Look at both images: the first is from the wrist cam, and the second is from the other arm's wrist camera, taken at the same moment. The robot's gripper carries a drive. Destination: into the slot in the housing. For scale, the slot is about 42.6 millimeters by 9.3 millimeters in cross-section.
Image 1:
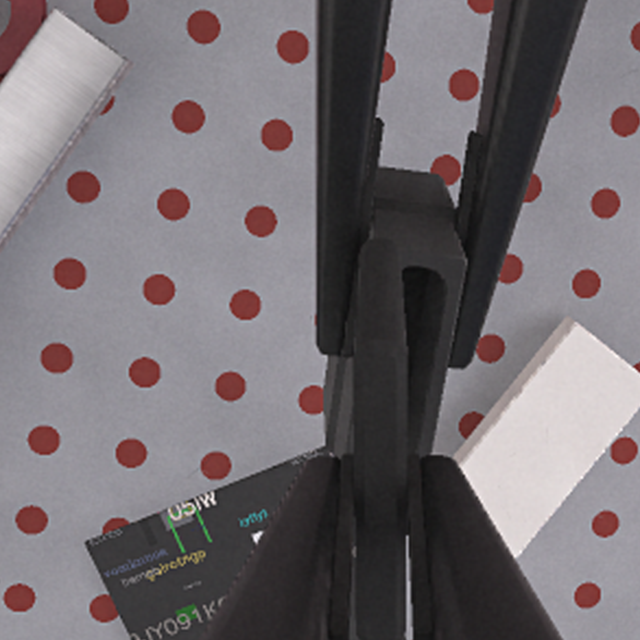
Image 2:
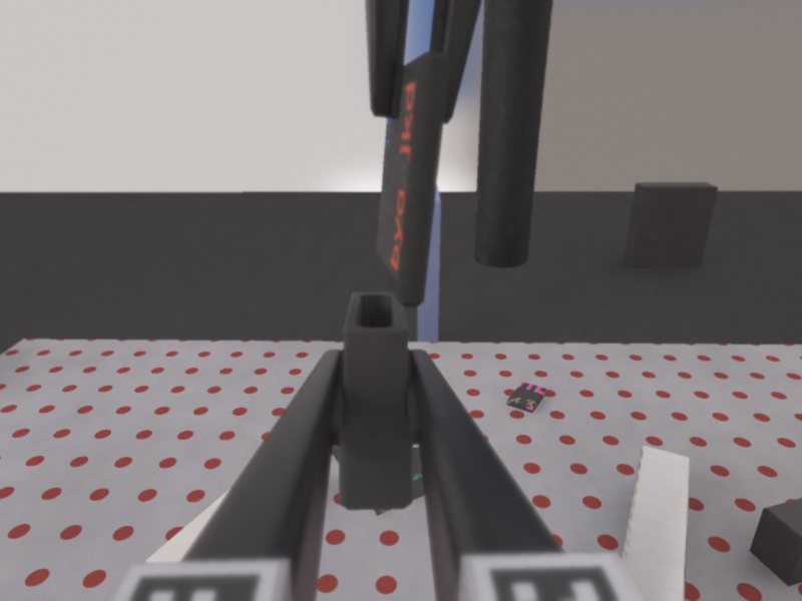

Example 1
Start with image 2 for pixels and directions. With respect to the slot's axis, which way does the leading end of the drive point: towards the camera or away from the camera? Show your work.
Leading end at [396, 285]
50 mm back along its center line: [416, 70]
If it were straight, that would be at [397, 72]
The difference has a component of 4.1 px towards the camera
At about 0.96 px/mm, that's 4.1 / 0.96 = 4.3 mm
Its rear end leans asin(4.3 / 50) = 5° that way, so its leading end points away from the camera
Final answer: Away

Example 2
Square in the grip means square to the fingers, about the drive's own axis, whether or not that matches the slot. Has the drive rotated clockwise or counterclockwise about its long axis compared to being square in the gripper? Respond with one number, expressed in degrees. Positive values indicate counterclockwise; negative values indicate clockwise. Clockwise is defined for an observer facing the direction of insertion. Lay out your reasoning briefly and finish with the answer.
Across its leading end, its midline runs from [388, 284] to [403, 285]
Square in the fingers, that would run from [388, 284] to [403, 285]
So it's rolled about 0°
Final answer: 0

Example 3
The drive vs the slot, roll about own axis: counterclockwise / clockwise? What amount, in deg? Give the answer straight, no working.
Counterclockwise, 8°

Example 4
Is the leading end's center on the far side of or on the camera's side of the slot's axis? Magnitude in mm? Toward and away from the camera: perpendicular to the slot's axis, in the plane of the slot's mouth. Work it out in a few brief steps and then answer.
Image 2: leading end at [396, 285], slot at [375, 308]
Image 1: leading end at [380, 360], slot at [400, 388]
Let g be the gap along the axis, d the offset away from image 2's camera, and s the offset to the right in image 2
s ≈ 5.1 mm
In image 2 it looks 5.8 mm out along the axis: 0.98 g + 0.21 d = 5.8
In image 1 it looks -4.9 mm out along the axis: 0.45 g + 0.84 d - 0.3 s = -4.9
Solving: g = 7.7 mm, d = -8.1 mm
Final answer: Camera's side, 8.1 mm

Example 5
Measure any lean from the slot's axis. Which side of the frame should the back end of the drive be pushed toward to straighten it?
Left

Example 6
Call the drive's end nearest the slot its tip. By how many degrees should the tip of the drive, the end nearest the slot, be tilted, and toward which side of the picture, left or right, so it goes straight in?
5° to the right

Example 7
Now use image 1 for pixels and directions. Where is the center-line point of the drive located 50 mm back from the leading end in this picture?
[380, 499]

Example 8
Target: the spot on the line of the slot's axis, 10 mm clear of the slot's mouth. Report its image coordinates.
[405, 415]

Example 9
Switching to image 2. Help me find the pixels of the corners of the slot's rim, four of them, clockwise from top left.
[360, 293], [391, 293], [396, 327], [355, 327]

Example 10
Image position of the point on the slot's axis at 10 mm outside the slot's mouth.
[375, 271]

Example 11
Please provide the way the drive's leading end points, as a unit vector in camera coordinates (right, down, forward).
[-0.09, 0.96, 0.28]

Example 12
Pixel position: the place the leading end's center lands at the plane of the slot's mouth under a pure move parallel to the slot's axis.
[395, 314]

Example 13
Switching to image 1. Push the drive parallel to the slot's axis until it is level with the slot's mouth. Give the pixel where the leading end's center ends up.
[377, 340]
